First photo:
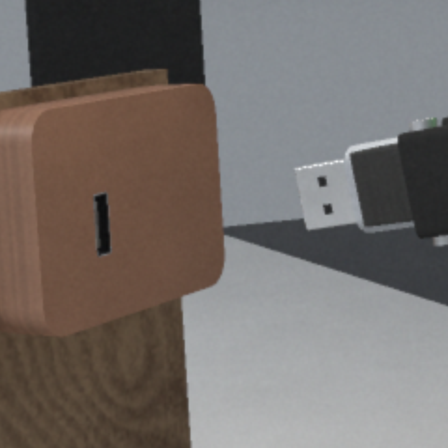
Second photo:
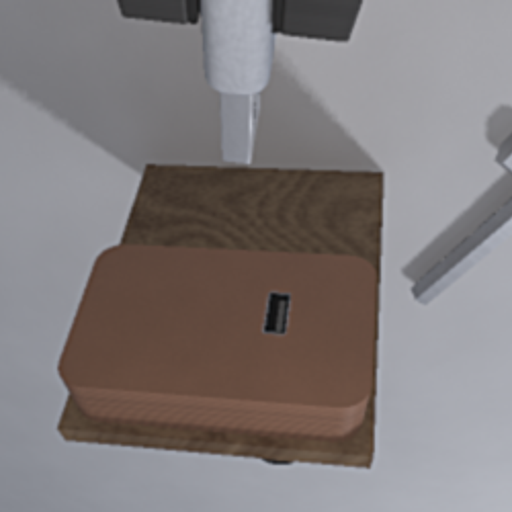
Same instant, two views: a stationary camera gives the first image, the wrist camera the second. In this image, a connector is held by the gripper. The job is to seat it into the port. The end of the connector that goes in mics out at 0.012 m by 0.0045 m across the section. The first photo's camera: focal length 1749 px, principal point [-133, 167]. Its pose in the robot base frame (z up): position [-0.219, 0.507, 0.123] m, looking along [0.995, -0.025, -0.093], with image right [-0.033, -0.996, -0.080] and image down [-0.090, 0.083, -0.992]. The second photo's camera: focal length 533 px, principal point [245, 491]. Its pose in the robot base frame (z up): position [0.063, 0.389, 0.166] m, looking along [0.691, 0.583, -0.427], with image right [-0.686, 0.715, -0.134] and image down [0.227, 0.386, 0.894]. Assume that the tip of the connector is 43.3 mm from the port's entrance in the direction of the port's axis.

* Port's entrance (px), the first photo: [102, 224]
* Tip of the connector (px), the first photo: [306, 197]
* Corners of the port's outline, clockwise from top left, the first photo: [93, 196], [106, 192], [110, 252], [97, 256]
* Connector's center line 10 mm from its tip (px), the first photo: [351, 190]
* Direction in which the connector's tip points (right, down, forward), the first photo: [-0.66, 0.15, 0.73]
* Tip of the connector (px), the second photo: [241, 133]
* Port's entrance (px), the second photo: [277, 313]
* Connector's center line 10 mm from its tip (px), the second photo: [241, 68]
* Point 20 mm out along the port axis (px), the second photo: [277, 239]
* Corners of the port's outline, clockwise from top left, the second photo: [269, 292], [290, 294], [284, 334], [263, 332]
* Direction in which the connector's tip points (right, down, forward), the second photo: [-0.02, 0.27, 0.96]
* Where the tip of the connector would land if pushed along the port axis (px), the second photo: [252, 329]
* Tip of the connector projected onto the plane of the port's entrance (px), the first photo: [114, 195]
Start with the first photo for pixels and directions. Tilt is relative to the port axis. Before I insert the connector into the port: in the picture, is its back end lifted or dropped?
Lifted
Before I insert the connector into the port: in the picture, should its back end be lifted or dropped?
Dropped
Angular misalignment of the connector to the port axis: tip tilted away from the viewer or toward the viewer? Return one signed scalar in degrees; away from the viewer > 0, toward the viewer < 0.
7
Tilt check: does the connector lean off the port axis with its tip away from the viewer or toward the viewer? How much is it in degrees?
7° away
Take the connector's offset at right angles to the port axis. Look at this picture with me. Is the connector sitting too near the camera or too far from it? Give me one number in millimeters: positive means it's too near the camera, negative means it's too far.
-4 mm
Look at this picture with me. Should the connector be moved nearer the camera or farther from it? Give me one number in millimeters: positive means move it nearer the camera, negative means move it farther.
+4 mm
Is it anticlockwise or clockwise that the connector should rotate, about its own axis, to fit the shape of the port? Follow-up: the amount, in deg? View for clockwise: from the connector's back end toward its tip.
0°
